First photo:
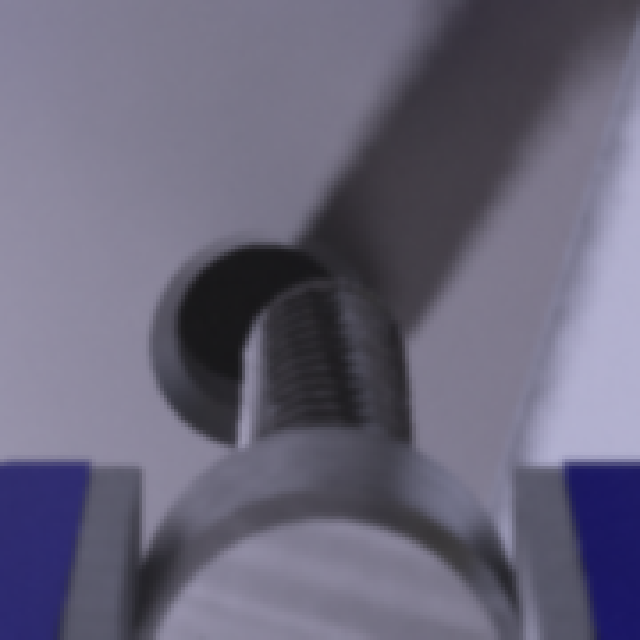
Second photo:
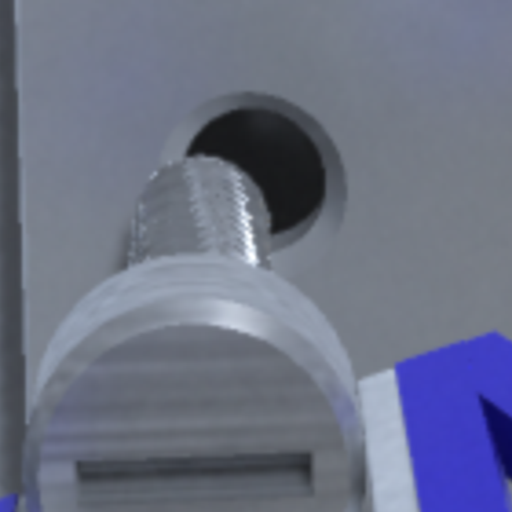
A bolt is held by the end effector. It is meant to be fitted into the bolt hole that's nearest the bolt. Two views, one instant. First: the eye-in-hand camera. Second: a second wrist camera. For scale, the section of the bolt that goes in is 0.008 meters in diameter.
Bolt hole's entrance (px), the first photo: (263, 339)
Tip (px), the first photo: (326, 354)
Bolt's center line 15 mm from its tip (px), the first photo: (326, 506)
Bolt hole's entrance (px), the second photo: (250, 188)
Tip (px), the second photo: (200, 221)
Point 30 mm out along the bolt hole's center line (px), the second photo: (185, 420)
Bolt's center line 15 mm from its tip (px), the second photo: (197, 332)
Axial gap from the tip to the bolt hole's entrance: 2.3 mm
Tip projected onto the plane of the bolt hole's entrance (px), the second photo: (205, 206)
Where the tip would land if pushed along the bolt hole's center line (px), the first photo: (322, 332)
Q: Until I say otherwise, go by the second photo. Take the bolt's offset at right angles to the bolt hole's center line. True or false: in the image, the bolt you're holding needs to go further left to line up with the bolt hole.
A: False
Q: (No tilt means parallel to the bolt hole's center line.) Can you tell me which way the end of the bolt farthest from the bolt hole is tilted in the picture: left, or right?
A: Right
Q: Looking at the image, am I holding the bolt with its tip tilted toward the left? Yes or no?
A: Yes
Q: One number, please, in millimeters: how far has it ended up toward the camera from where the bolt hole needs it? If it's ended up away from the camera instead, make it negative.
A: -1.9 mm
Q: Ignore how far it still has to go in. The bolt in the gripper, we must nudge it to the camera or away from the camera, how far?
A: To the camera, 1.9 mm.
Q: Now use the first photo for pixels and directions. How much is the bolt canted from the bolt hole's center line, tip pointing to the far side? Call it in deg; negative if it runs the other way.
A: 4
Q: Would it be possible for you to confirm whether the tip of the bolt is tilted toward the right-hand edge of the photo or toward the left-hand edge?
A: It is tilted toward the right-hand edge.
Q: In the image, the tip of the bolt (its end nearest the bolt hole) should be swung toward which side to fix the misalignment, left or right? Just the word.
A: left
